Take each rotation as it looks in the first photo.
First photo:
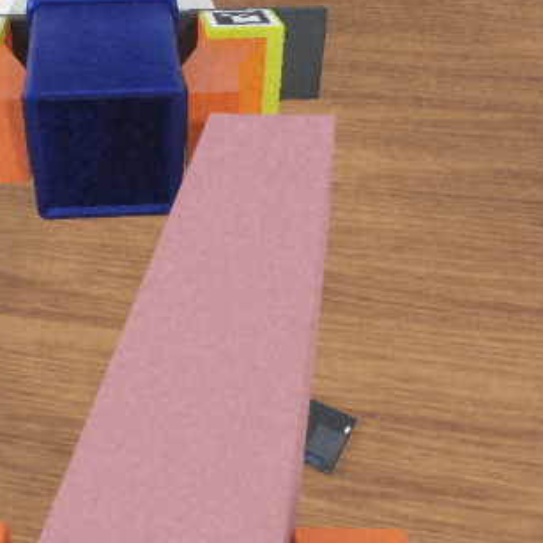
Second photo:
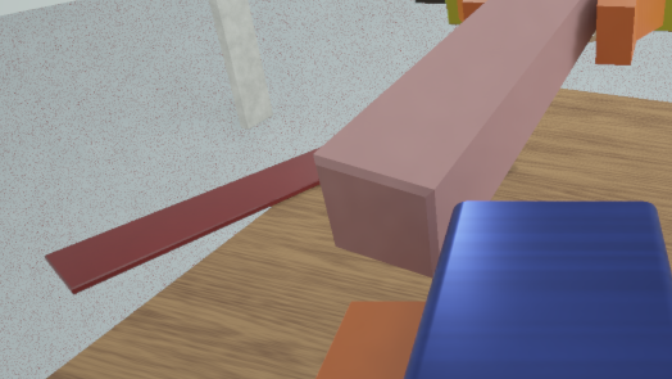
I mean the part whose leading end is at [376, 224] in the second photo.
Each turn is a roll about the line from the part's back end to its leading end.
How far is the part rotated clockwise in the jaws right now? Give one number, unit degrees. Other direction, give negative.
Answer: -5
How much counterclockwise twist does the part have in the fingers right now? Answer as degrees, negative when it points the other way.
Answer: +5
